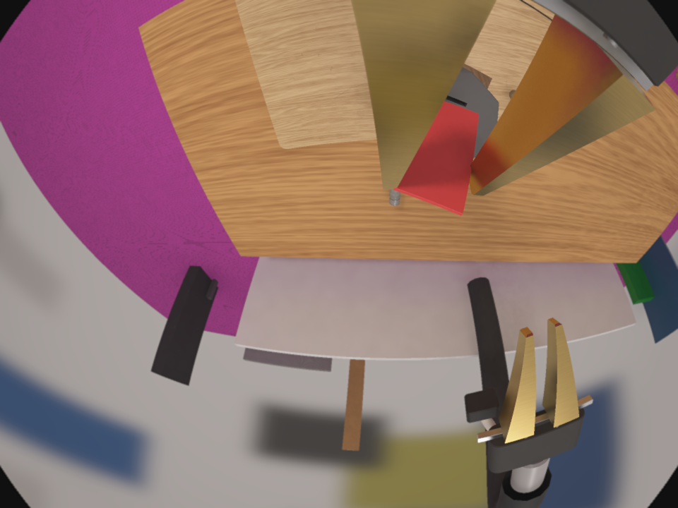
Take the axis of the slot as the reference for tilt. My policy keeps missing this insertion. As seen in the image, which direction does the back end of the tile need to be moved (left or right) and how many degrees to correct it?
Right, 19.7 degrees
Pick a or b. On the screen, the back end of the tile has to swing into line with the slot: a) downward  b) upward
b
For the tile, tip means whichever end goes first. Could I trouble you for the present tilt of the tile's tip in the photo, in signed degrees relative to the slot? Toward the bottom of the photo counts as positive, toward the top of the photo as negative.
-17.2°
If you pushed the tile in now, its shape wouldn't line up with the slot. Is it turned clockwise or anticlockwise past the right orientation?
It's turned anticlockwise past it.
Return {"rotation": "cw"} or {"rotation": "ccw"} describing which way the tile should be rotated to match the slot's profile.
{"rotation": "cw"}
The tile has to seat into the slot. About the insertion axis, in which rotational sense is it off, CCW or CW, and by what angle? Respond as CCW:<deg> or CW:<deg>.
CCW:9.6
